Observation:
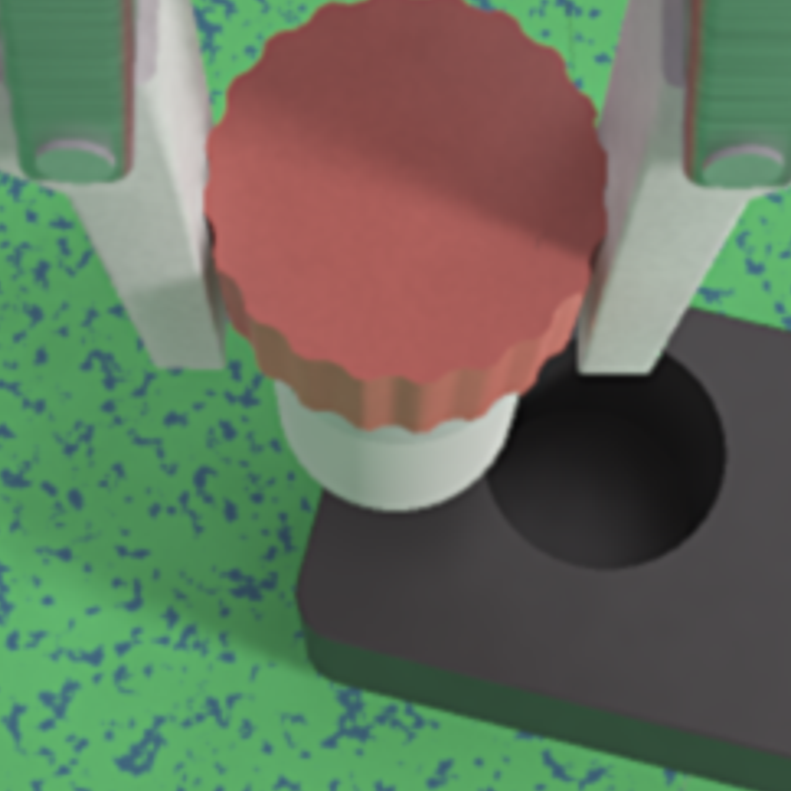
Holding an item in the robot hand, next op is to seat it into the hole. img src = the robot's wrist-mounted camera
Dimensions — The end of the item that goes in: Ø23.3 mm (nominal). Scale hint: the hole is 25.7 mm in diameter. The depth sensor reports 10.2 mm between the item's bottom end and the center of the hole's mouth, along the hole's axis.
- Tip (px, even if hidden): [395, 397]
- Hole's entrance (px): [604, 451]
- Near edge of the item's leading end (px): [374, 498]
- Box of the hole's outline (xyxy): [483, 336, 726, 568]
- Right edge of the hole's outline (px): [725, 474]
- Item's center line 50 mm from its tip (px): [405, 202]
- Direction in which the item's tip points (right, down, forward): [0.00, 0.11, 0.99]
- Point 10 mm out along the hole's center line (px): [616, 419]
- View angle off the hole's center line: 19.2°
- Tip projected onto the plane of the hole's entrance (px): [394, 430]
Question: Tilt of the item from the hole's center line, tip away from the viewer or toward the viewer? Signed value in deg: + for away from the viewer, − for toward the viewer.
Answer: 3.3
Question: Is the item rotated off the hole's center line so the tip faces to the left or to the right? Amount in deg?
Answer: Left, 1.2°
